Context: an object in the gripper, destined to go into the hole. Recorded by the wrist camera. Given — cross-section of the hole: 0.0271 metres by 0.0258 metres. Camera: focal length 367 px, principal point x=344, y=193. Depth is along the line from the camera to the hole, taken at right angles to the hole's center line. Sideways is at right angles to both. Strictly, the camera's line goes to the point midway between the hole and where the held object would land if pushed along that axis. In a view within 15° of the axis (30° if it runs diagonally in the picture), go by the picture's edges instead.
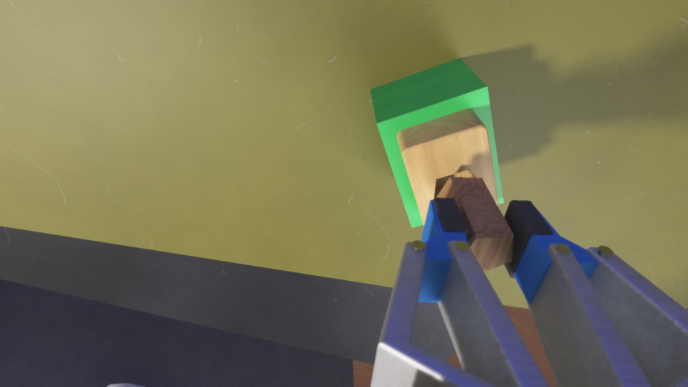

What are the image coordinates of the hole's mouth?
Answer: x=457, y=192
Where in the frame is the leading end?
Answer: x=460, y=193
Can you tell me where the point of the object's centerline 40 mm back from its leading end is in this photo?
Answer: x=487, y=254
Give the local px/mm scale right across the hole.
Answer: 2.0
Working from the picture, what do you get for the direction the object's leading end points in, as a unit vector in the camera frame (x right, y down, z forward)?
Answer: [-0.02, -0.60, 0.80]
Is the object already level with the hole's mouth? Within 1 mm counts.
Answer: No
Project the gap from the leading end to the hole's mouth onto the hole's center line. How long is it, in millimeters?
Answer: 6.9 mm
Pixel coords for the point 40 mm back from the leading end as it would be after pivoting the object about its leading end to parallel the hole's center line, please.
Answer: x=486, y=251
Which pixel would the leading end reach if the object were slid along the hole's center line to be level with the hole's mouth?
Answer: x=456, y=185
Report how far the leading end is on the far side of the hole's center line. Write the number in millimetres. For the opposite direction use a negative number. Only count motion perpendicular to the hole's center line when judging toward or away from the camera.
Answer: -4.1
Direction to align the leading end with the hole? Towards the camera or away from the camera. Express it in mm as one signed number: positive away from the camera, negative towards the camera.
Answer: +4.1
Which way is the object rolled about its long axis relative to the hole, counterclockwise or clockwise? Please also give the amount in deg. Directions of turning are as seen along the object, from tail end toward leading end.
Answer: Clockwise, 23 degrees
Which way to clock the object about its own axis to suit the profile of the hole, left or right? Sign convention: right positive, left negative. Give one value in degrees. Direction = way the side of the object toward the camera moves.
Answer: -23
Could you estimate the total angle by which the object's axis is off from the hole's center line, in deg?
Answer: 2 degrees
